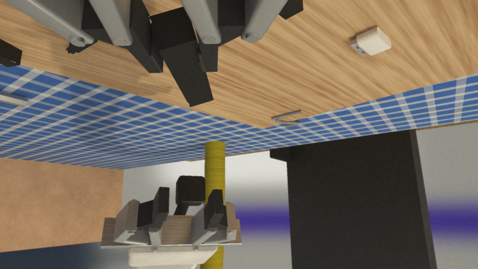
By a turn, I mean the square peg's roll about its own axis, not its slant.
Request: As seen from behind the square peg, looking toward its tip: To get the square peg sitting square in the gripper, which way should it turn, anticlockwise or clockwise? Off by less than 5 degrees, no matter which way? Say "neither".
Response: Clockwise
